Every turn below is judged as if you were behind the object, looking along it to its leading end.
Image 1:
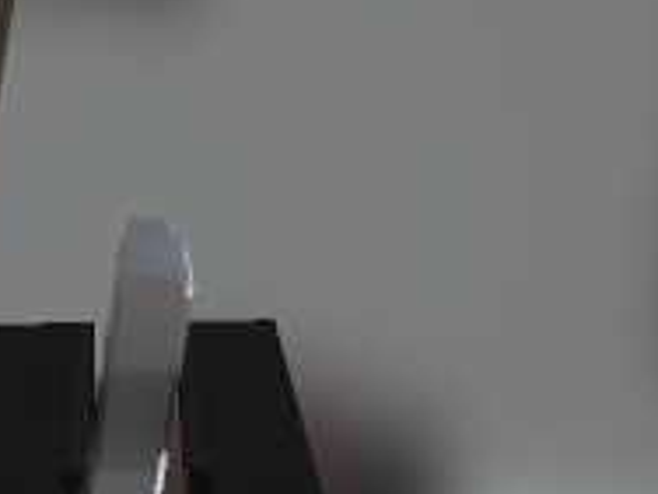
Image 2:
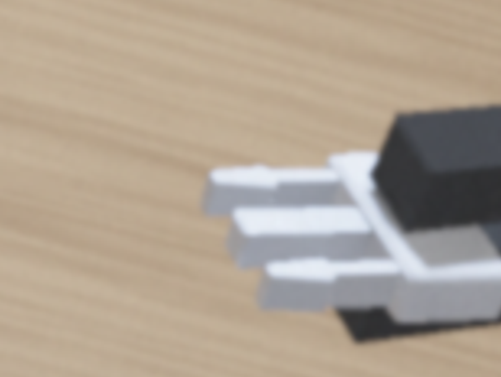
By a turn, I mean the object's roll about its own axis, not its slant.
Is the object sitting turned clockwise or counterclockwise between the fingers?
Clockwise

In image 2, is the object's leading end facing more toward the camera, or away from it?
Toward

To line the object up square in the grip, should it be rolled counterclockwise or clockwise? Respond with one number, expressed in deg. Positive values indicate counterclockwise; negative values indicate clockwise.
9
